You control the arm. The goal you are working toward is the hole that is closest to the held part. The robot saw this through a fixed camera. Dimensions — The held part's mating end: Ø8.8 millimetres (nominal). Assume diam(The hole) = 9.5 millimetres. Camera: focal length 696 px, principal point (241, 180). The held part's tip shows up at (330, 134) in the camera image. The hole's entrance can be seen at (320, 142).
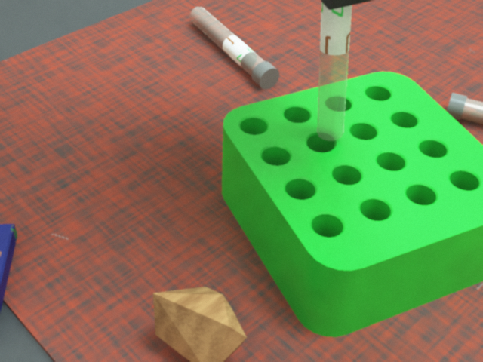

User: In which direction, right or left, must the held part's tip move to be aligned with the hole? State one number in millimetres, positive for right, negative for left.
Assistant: -3

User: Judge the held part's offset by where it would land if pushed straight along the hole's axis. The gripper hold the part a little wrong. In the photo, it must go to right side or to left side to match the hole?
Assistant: Left side

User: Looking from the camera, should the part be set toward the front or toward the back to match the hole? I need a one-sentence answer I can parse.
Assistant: It should be set toward the front.

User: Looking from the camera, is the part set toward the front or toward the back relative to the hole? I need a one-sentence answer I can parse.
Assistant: It is set toward the back.

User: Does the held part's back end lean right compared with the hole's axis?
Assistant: no

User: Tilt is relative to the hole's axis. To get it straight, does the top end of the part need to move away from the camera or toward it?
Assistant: Toward

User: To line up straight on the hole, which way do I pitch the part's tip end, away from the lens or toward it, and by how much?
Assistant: Away from the lens, 6°
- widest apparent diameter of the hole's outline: 28 px
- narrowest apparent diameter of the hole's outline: 18 px
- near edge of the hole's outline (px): (319, 151)
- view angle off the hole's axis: 51°
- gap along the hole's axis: 2 mm
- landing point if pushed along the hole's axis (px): (329, 139)
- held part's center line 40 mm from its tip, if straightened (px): (346, 28)
